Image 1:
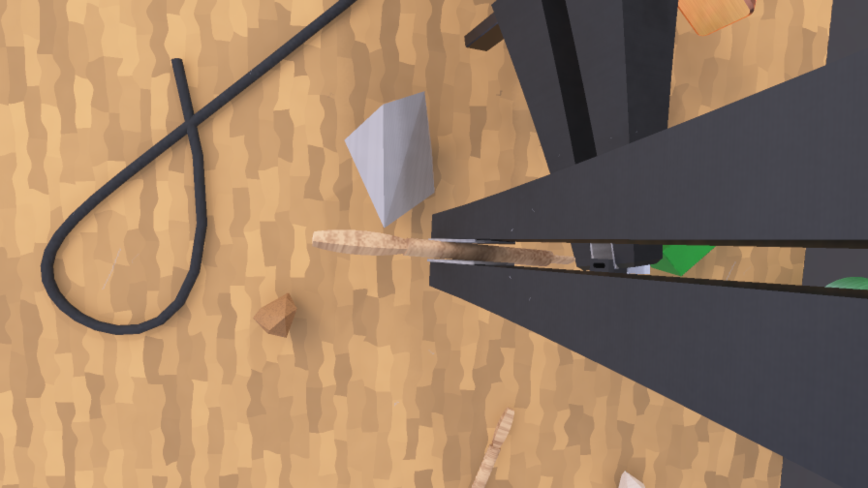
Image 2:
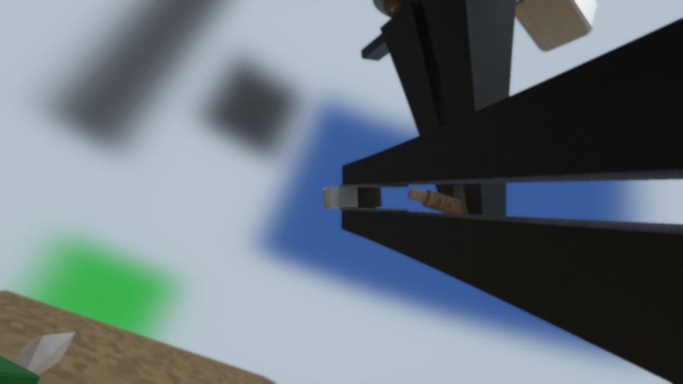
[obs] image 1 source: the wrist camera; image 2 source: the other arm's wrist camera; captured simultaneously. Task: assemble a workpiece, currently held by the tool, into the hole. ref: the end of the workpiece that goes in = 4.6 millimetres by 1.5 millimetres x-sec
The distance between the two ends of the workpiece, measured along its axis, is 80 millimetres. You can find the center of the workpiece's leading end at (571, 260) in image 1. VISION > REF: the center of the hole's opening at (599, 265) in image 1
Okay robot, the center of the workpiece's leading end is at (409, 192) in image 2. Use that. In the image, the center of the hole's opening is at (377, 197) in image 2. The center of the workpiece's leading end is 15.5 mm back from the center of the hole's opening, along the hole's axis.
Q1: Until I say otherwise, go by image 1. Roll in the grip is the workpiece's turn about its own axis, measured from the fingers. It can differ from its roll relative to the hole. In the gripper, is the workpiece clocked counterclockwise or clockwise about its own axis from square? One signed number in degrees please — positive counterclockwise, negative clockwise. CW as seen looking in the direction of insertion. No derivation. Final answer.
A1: 20
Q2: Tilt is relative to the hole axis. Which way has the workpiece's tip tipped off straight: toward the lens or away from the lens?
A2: Toward the lens, by 15°.
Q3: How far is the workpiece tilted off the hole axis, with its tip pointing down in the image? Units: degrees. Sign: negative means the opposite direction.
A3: 2
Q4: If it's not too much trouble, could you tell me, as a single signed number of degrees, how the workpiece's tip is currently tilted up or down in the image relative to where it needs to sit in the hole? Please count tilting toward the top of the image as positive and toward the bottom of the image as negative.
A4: -2°
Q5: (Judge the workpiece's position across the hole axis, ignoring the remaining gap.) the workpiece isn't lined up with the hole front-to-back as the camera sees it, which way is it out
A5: forward, toward the camera
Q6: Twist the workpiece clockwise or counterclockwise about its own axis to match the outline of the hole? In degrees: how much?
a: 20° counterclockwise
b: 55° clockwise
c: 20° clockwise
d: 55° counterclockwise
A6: c
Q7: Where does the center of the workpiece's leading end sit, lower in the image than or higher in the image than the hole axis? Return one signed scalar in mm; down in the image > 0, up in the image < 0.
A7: -1.1
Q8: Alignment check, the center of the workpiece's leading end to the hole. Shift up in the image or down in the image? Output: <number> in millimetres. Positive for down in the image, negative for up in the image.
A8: 1.1
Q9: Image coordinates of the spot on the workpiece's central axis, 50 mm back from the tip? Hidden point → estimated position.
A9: (421, 248)
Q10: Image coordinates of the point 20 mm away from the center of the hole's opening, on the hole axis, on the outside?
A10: (557, 263)
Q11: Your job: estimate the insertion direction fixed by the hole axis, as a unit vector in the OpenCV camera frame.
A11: [0.85, 0.05, 0.53]
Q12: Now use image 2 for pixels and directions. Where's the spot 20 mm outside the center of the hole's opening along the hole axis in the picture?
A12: (416, 197)
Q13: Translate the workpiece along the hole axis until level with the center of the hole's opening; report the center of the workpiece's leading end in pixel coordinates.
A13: (379, 192)
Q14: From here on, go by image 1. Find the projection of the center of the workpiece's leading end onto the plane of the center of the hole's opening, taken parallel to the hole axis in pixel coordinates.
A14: (603, 262)
